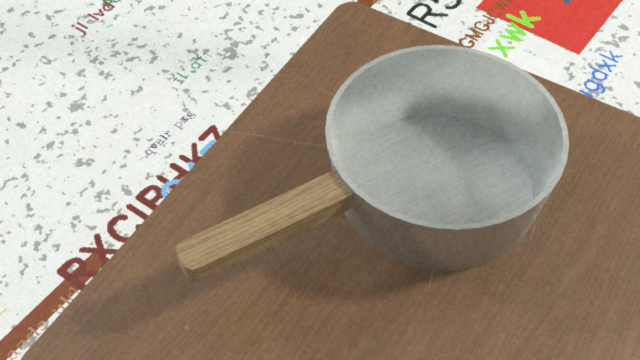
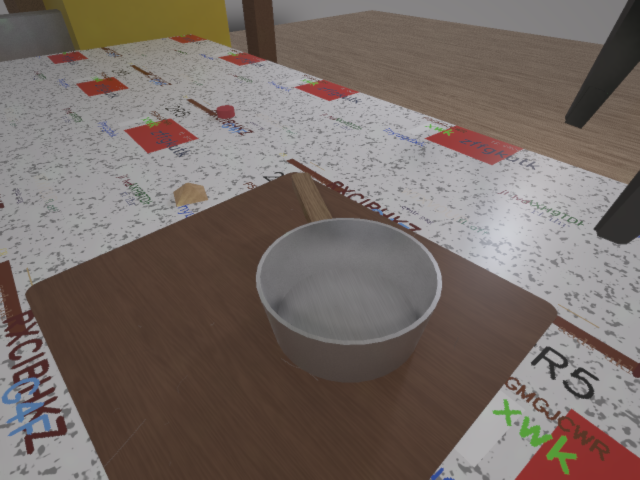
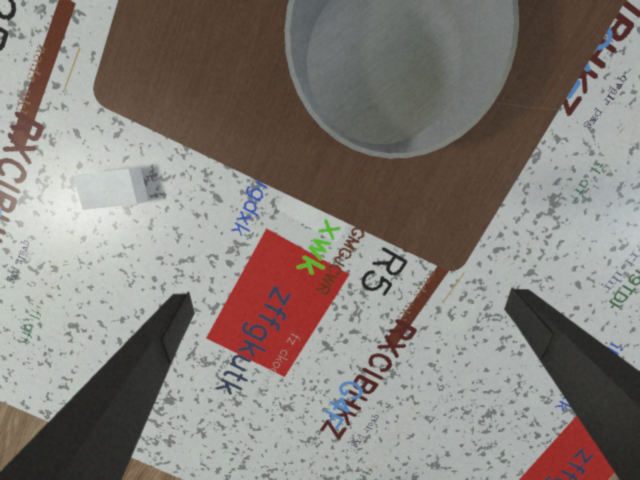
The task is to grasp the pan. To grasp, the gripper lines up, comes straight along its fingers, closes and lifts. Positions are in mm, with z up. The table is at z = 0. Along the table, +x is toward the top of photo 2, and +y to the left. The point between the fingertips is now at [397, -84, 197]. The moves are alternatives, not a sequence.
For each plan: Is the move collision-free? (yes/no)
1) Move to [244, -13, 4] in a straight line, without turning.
no
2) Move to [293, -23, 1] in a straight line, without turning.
no
